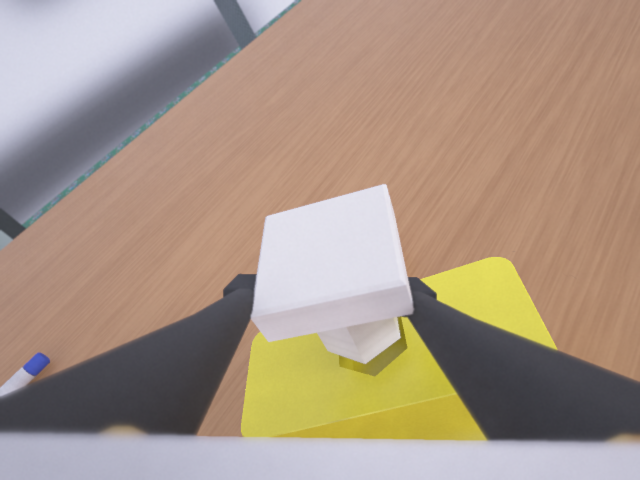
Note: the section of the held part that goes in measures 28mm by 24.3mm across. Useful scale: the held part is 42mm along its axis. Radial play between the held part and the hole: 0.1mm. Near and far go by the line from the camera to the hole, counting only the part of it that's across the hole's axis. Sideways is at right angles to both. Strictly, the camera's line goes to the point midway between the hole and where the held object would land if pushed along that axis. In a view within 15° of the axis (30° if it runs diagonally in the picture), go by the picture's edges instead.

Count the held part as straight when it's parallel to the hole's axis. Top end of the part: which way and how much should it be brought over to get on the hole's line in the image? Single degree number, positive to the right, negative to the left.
-6°

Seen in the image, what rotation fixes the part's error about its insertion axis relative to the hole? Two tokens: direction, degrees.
anticlockwise 2

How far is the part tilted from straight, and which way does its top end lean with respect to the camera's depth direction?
4 degrees, top end toward the camera

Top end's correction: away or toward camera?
away

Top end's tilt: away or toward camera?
toward
